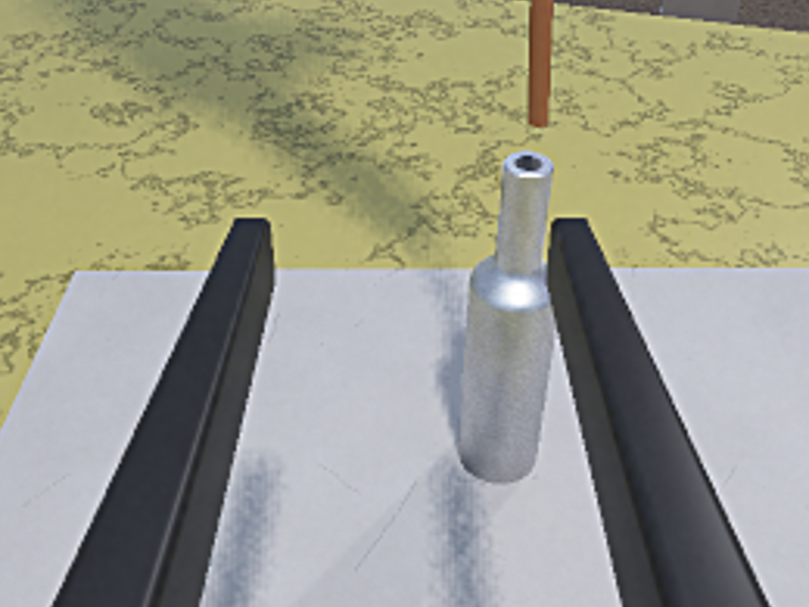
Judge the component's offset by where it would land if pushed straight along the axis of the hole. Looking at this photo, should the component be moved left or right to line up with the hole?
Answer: It should be moved left.
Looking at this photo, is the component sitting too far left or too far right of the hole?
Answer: It's sitting too far right.
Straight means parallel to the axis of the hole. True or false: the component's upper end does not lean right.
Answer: true
